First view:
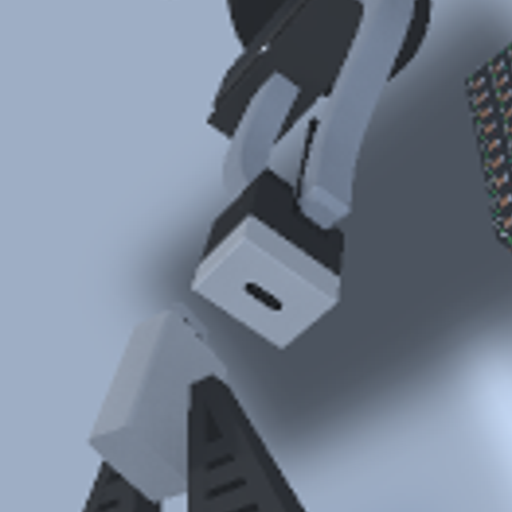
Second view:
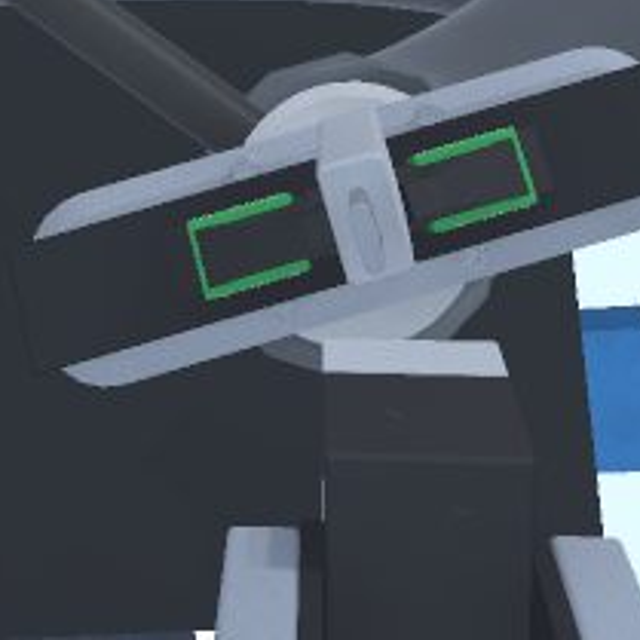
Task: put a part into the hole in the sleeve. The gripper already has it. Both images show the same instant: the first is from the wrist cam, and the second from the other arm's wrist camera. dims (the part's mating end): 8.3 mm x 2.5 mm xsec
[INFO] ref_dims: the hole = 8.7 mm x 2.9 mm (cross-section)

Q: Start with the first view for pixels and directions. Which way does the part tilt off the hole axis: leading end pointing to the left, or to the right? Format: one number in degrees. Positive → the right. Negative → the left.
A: 0

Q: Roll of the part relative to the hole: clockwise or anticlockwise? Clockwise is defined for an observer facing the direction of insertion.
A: Clockwise

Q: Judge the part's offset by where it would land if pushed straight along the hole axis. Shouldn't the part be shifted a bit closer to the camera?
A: No

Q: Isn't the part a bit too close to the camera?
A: Yes
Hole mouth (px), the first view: (263, 296)
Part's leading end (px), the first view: (190, 319)
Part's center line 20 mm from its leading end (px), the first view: (161, 404)
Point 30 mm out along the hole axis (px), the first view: (237, 408)
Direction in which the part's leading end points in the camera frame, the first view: [0.23, -0.46, 0.86]
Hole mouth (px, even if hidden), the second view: (408, 454)
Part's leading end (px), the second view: (367, 239)
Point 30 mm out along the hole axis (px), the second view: (391, 334)
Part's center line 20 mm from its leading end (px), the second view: (363, 190)
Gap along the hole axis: 21.3 mm
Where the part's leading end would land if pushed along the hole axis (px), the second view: (375, 308)
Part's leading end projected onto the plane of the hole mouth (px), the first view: (214, 245)

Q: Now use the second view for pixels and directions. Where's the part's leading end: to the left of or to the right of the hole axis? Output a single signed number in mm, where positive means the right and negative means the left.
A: -1.4

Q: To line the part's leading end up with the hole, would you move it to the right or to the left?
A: Right
